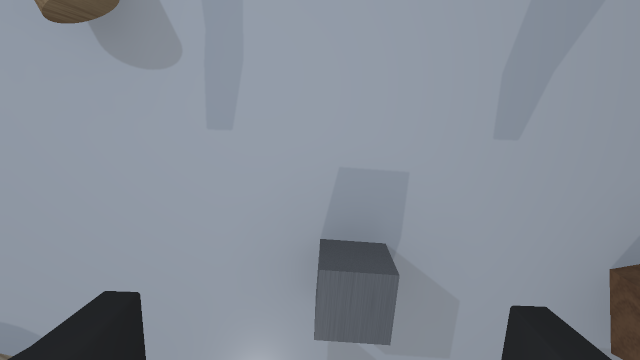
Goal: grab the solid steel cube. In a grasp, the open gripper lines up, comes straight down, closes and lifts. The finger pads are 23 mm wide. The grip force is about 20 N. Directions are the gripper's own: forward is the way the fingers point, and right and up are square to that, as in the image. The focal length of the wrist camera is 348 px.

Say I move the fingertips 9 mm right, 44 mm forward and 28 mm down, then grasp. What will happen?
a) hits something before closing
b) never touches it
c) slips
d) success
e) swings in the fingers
d

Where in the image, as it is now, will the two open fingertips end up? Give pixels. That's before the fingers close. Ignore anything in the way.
[227, 324] and [458, 332]
